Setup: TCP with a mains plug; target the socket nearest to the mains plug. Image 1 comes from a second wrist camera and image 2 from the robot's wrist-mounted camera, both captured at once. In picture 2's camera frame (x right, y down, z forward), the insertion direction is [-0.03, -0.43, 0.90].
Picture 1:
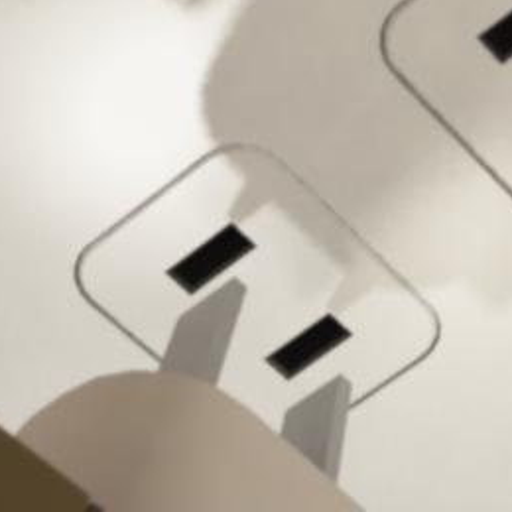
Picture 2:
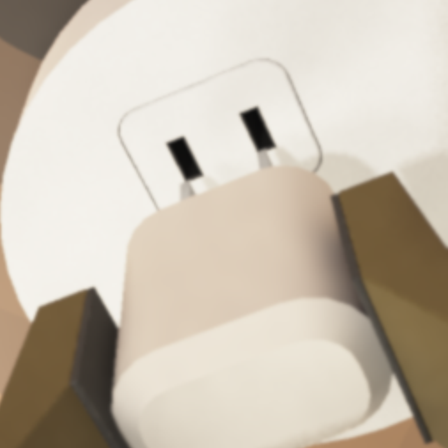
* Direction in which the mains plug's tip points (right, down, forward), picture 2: [-0.03, -0.41, 0.91]
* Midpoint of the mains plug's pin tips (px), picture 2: (230, 181)
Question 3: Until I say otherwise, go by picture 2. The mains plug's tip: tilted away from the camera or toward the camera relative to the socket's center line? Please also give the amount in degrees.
Away, 1°
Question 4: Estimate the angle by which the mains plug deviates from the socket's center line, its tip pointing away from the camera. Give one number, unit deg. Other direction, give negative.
+1
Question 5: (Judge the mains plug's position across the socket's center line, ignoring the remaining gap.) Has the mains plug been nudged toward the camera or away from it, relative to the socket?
Away from it
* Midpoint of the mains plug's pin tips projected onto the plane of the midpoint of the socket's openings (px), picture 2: (228, 158)
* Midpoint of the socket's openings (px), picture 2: (221, 145)
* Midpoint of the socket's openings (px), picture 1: (260, 304)
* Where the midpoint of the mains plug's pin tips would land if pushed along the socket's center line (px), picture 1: (281, 287)
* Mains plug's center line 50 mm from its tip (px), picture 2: (253, 409)
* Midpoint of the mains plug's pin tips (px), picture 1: (267, 347)
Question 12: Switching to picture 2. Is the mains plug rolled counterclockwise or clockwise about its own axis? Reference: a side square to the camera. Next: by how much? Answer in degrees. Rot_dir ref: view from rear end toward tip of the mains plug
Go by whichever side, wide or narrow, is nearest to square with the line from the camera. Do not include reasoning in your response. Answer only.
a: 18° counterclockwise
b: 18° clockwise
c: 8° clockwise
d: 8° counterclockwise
a
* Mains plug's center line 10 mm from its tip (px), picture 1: (241, 444)
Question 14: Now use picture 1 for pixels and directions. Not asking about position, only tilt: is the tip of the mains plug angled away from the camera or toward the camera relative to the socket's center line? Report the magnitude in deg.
Toward, 1°
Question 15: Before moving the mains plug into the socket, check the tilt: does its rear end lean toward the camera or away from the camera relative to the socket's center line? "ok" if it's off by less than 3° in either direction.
ok
